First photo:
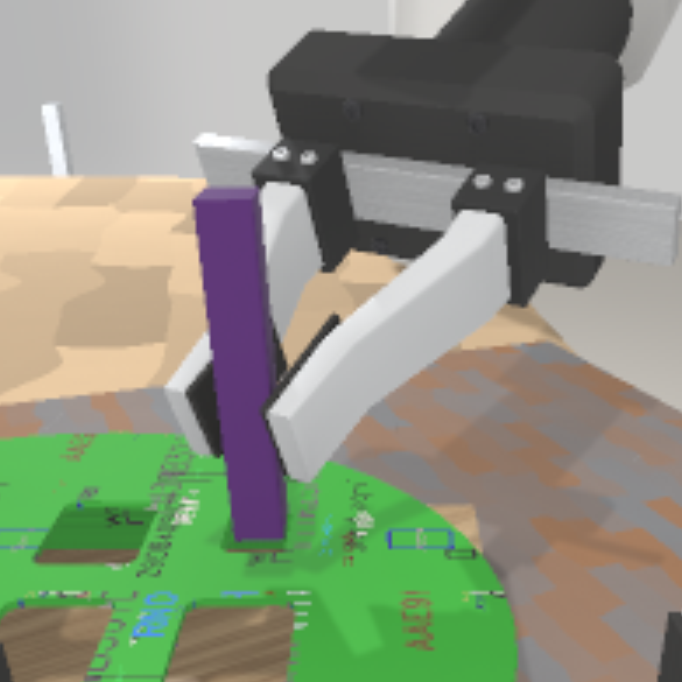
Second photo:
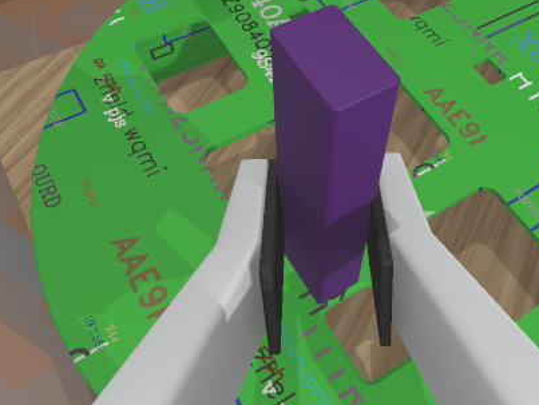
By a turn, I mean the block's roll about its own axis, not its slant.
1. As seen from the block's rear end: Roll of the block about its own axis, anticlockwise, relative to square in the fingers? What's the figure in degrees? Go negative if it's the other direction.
30
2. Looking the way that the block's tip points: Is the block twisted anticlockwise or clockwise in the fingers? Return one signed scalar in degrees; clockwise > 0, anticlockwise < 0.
-30
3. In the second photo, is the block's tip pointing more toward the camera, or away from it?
Away
